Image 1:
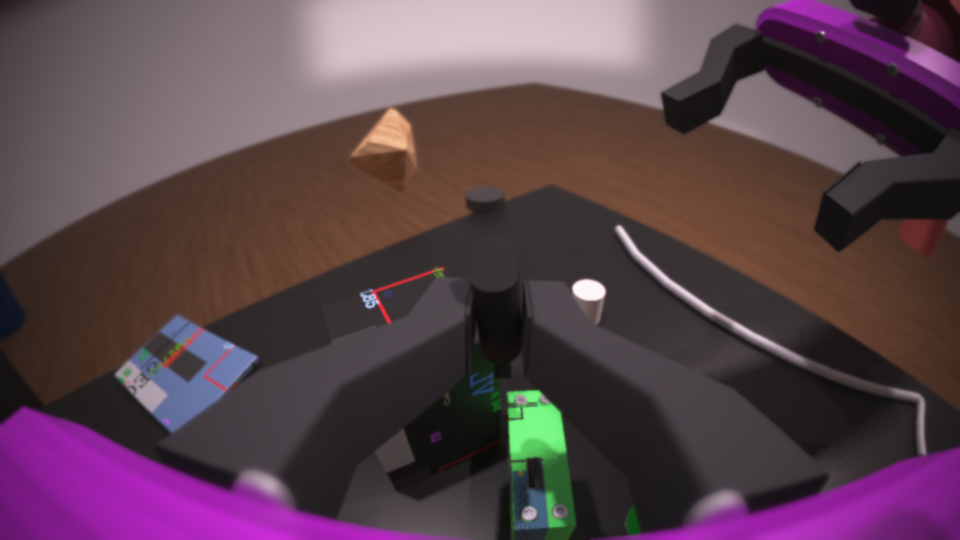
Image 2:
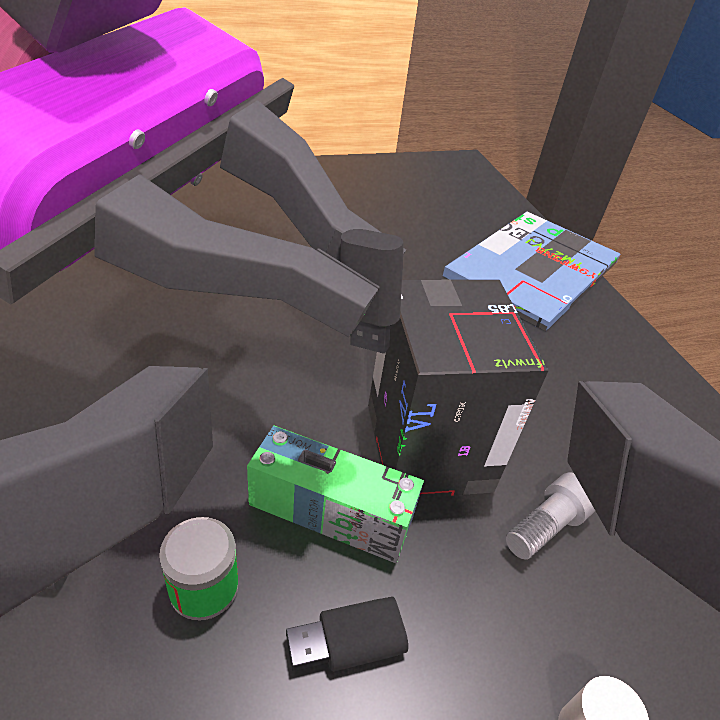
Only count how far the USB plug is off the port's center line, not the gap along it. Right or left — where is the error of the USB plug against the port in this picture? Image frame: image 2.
Right

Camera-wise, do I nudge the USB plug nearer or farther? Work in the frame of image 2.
nearer

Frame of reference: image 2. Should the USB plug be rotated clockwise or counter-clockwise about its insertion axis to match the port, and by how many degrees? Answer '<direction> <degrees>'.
counter-clockwise 3

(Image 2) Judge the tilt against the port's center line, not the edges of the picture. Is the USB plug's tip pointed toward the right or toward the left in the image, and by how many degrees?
Toward the right, 6°

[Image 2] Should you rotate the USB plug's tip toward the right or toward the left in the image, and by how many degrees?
Toward the left, 6°

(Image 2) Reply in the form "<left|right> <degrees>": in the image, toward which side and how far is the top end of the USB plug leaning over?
left 6

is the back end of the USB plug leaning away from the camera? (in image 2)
yes

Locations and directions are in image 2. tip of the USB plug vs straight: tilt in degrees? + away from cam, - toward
-5°

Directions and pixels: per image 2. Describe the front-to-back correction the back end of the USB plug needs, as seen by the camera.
Leaning toward the camera
